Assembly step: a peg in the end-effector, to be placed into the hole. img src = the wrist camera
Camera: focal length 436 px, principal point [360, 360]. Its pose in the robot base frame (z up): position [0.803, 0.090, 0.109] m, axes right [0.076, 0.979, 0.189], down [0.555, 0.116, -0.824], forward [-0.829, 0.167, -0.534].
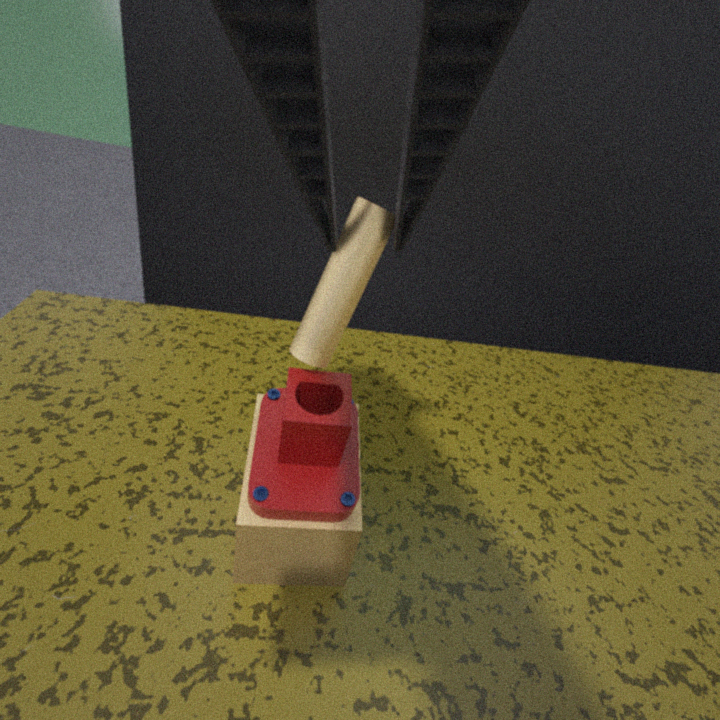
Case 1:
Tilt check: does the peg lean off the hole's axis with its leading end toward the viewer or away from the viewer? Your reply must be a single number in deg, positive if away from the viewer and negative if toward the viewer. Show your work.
If it were straight, the peg would be seen about 43° from end-on
It's seen about 71° from end-on
Its tail end leans 71 - 43 = 28° away from the viewer, so its leading end points toward the viewer
=> -28

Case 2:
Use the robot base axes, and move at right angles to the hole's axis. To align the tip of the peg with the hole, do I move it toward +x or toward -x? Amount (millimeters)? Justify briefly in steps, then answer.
Move to the right ≈ 7.0 mm, along [0.10, 0.99, -0.03]
Move away from the viewer ≈ -14.9 mm, along [-0.96, 0.11, 0.24]
x: 7.0 × 0.1 + -14.9 × -0.96 = 15.0 mm
=> +x, 15.0 mm

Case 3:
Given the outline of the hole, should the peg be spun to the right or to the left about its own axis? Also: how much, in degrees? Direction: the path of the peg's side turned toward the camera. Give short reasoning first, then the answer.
Across its leading end, its midline runs from [289, 349] to [327, 363]
Matched to the hole, that would run from [289, 349] to [327, 363]
So it's rolled about 0°
=> 0°

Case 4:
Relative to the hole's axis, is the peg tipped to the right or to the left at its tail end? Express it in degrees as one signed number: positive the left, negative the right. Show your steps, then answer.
Leading end at [308, 356]
50 mm back along its center line: [362, 241]
If it were straight, that would be at [327, 252]
The difference has a component of 33.0 px to the right
At about 2.9 px/mm, that's 33.0 / 2.9 = 11.4 mm
Its tail end leans asin(11.4 / 50) = 13° that way, so its leading end points to the left
=> -13

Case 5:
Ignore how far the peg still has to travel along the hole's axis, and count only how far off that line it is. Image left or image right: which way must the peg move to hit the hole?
Image right

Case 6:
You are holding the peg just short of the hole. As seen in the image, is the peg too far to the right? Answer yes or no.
No

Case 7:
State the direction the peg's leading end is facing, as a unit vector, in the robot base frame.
[0.21, -0.27, -0.94]

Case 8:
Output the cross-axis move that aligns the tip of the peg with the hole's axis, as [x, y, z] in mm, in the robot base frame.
[15.1, 5.4, -3.8]

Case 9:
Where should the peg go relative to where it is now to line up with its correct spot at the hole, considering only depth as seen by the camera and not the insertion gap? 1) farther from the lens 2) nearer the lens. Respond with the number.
2

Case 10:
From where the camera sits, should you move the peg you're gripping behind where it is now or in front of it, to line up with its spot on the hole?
In front
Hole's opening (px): [319, 395]
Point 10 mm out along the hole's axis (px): [323, 378]
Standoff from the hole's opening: 4.1 mm
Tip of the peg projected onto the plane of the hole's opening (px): [307, 363]
